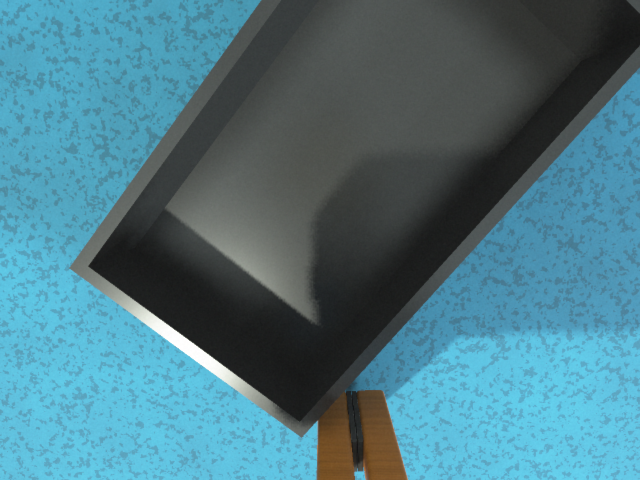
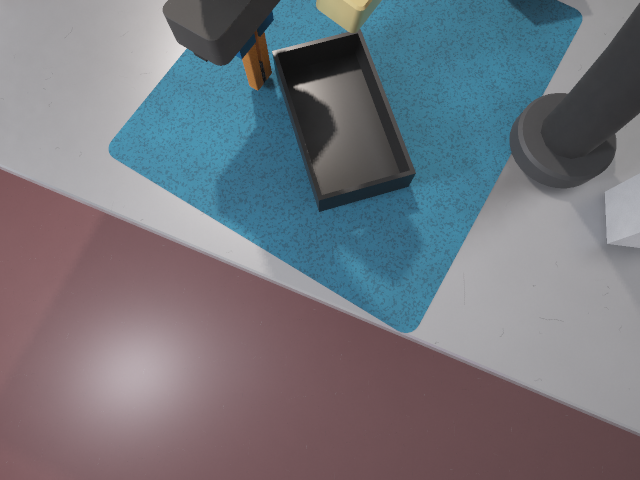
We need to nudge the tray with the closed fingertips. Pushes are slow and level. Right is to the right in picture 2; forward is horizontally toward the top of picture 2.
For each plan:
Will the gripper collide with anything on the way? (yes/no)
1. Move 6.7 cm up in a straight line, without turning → no
